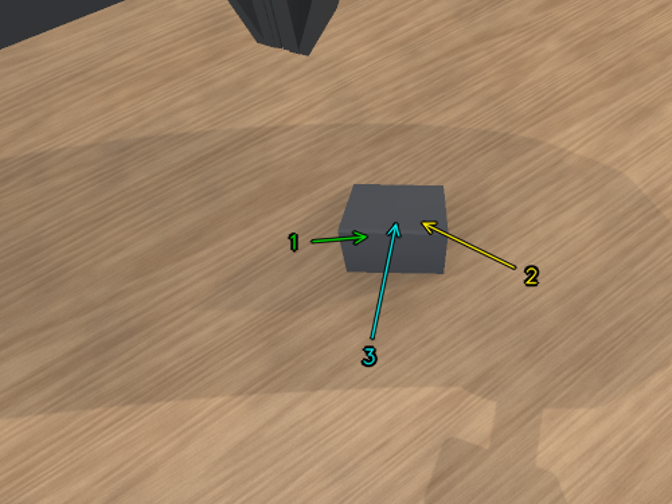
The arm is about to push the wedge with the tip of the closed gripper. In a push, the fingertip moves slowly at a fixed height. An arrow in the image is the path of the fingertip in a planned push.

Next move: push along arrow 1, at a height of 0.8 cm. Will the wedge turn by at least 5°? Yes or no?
No
